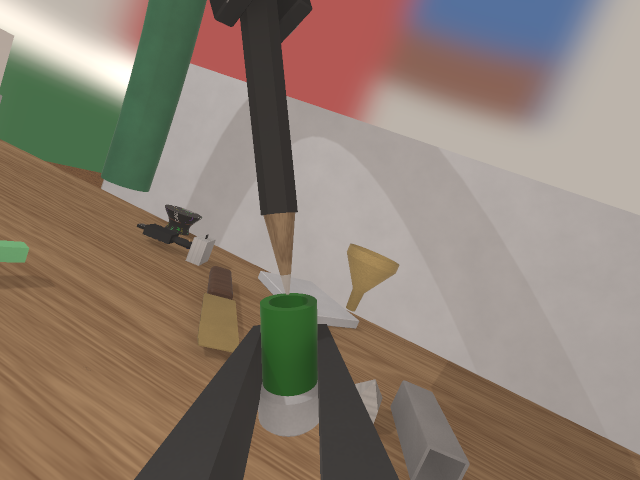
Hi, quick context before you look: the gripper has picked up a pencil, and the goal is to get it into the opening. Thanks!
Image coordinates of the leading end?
(287, 294)
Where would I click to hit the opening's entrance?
(288, 301)
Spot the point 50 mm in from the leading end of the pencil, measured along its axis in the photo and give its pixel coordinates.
(270, 122)
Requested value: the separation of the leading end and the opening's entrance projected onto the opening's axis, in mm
2 mm
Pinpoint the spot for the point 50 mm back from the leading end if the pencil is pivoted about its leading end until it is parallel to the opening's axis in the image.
(283, 118)
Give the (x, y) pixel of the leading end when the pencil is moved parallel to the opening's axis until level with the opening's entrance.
(287, 300)
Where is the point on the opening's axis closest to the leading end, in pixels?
(288, 294)
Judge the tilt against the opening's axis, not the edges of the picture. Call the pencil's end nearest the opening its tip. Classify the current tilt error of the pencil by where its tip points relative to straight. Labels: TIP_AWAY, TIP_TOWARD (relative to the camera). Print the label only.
TIP_TOWARD
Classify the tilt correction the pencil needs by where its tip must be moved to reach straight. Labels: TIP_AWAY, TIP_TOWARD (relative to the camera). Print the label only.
TIP_AWAY
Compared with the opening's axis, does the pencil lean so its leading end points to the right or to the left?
Right
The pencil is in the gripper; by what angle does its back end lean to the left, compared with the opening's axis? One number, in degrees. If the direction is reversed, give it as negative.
+5
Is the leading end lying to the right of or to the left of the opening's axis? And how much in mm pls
0 mm
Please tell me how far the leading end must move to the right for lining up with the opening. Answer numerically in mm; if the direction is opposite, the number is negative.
0
